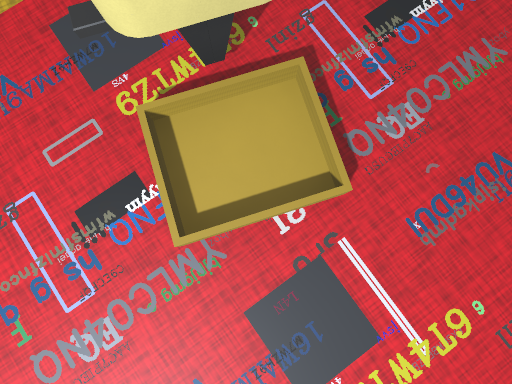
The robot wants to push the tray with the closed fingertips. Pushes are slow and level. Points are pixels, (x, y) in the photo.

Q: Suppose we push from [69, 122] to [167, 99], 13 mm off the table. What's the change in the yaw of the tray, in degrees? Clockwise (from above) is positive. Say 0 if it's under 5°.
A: 12
